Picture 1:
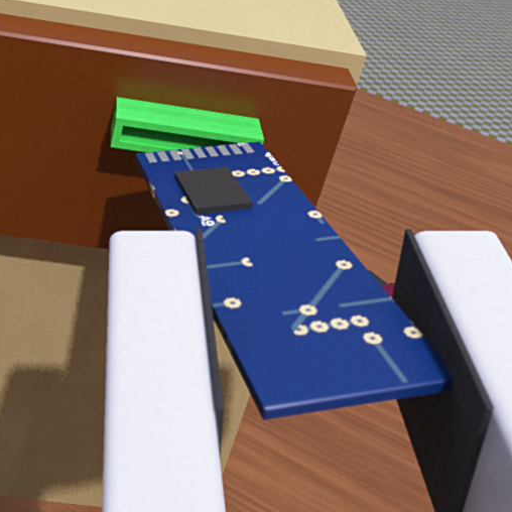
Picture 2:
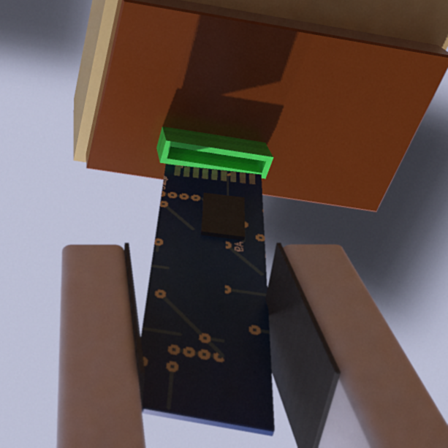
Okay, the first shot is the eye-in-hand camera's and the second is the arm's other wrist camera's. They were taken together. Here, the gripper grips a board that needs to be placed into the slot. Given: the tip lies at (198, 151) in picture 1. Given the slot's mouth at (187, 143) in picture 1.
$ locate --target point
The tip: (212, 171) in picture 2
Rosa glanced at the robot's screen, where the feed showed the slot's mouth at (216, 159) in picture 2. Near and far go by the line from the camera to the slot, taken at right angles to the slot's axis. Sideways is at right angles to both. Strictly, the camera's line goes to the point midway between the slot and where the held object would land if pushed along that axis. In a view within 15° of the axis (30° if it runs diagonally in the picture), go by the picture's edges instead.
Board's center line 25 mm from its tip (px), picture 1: (248, 226)
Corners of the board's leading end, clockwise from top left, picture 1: (135, 153), (259, 141), (258, 149), (135, 162)
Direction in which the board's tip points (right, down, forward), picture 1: [-0.20, -0.37, 0.91]
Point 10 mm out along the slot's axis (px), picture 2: (225, 183)
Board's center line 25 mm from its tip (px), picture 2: (208, 250)
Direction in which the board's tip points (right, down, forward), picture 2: [0.20, -0.59, 0.78]
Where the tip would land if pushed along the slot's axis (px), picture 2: (209, 162)
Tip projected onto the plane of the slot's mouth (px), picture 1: (196, 139)
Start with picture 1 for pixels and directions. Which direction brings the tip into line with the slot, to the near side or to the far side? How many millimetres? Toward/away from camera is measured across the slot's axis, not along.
1 mm to the far side
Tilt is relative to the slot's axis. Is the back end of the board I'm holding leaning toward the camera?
Yes.
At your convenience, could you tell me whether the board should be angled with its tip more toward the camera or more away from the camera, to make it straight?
Toward
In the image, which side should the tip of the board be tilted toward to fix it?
Right
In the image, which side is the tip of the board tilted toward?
Left
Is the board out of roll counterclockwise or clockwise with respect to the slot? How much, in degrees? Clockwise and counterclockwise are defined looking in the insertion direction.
10 degrees counterclockwise
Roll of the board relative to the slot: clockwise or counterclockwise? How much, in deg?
10 degrees counterclockwise
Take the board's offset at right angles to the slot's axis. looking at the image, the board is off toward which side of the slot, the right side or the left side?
the right side
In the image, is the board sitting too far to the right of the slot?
Yes
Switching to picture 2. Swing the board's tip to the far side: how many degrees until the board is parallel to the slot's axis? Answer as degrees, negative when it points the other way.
2
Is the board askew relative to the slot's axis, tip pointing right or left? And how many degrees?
13 degrees right
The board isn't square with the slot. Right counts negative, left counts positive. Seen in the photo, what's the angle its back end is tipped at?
13°
